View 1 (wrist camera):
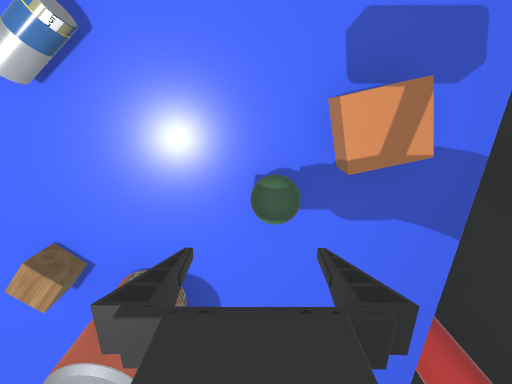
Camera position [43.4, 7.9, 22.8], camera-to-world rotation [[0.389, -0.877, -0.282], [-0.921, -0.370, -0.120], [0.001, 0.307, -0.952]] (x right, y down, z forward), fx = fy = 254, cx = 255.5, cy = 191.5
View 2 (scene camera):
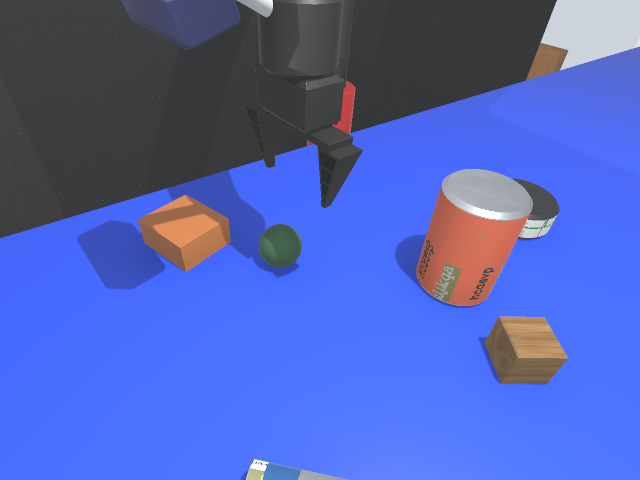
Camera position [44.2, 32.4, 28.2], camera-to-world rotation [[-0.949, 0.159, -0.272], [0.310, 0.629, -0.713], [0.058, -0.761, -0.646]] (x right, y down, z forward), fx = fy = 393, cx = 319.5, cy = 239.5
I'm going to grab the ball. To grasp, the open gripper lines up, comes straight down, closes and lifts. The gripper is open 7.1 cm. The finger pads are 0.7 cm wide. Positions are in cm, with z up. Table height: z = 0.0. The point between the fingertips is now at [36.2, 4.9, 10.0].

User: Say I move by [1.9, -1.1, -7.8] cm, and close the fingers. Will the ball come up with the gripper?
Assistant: Yes

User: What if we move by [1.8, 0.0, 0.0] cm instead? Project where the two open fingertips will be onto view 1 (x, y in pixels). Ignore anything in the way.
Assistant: [203, 226] and [331, 227]

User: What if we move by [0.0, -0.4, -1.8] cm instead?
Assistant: [205, 240] and [315, 240]

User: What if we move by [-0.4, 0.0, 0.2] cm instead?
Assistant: [190, 259] and [315, 260]

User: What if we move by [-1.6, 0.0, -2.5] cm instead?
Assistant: [194, 251] and [298, 252]

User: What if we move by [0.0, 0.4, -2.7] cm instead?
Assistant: [197, 229] and [302, 229]

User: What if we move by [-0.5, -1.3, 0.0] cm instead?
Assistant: [211, 266] and [332, 266]
